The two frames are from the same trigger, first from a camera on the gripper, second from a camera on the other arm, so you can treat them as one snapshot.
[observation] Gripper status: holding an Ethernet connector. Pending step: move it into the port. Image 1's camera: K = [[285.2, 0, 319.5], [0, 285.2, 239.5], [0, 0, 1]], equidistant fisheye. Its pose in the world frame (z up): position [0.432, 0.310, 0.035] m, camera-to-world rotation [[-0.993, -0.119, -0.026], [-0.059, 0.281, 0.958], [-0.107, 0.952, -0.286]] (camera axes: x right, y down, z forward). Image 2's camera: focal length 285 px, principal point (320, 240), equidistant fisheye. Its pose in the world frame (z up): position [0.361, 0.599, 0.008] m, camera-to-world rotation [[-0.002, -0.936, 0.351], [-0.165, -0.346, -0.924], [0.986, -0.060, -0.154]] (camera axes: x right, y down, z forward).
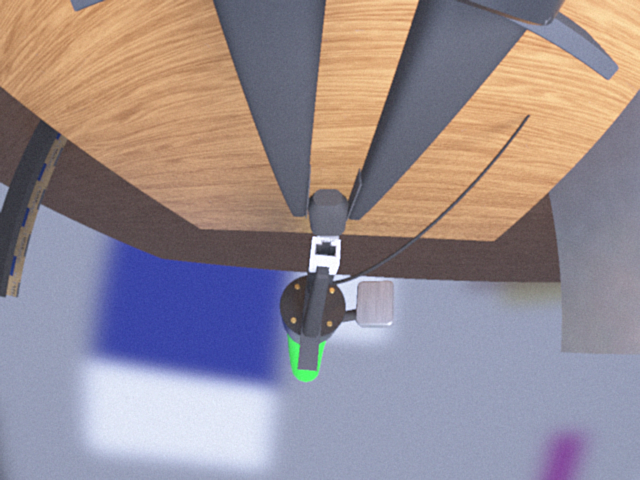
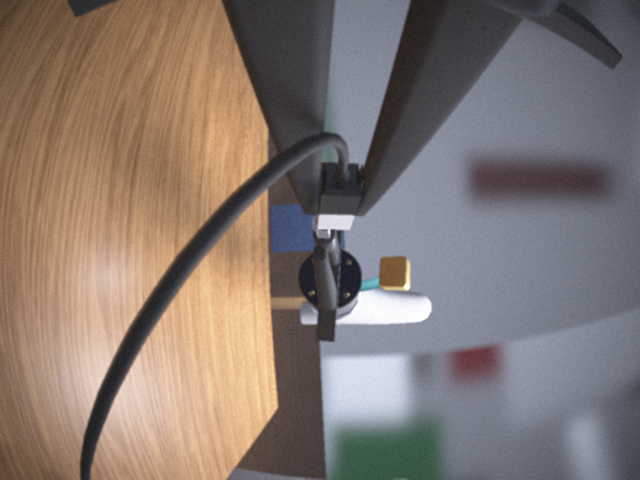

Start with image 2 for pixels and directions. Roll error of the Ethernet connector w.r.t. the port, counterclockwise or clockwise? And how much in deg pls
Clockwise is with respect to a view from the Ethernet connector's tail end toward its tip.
4 degrees counterclockwise
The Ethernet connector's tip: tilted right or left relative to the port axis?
left
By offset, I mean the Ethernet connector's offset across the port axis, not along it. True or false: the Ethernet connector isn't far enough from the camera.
True
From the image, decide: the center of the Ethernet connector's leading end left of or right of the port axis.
left
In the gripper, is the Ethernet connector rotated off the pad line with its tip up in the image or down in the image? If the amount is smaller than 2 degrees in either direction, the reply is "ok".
down
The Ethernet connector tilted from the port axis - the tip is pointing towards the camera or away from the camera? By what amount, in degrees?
6 degrees towards
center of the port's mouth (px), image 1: (325, 250)
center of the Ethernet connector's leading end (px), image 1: (327, 236)
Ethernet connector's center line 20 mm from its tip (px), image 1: (327, 221)
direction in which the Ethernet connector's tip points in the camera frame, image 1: [0.03, 0.38, 0.92]
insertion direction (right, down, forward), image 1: [-0.08, 0.47, 0.88]
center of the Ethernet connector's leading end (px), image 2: (322, 220)
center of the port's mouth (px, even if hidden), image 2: (333, 214)
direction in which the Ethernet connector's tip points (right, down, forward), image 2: [-0.07, -0.26, -0.96]
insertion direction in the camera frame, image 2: [0.04, -0.35, -0.94]
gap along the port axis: 7.0 mm
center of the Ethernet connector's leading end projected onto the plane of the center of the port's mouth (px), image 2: (323, 214)
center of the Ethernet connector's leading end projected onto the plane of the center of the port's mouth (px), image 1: (326, 242)
